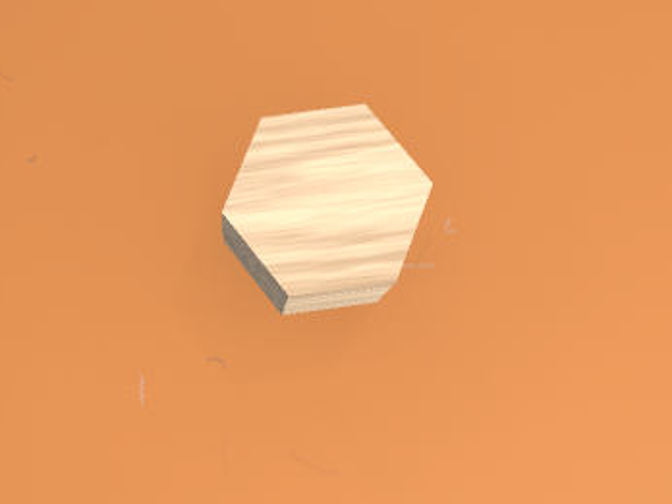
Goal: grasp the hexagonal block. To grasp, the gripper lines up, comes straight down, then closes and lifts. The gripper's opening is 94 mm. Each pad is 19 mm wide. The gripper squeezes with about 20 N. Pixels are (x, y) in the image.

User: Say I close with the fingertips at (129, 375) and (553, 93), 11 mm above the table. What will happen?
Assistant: It's held firmly, and lifts cleanly.
